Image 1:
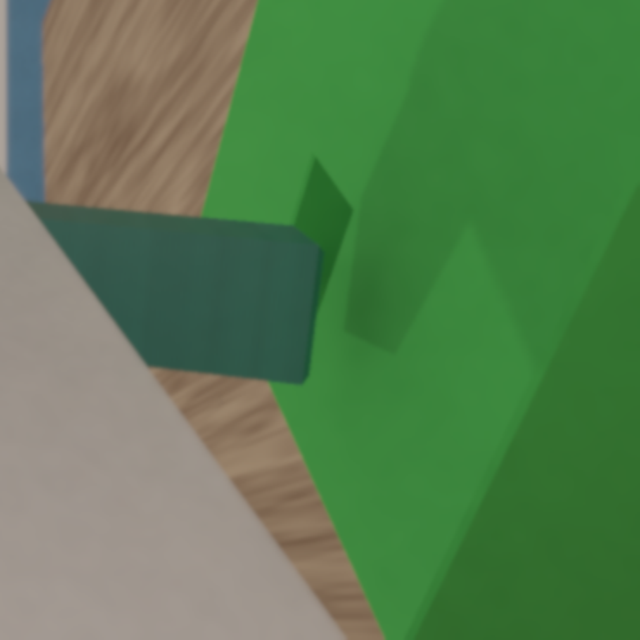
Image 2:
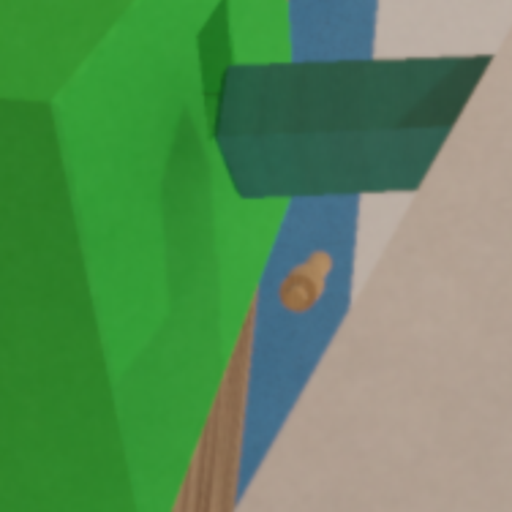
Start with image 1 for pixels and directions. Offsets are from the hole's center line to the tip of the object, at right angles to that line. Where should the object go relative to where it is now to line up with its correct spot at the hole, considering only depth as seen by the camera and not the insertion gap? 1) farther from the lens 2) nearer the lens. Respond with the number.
1
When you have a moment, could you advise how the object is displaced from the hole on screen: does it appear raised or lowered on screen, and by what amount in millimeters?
Lowered, 5 mm
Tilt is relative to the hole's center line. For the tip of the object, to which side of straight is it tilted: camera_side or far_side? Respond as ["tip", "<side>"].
["tip", "camera_side"]
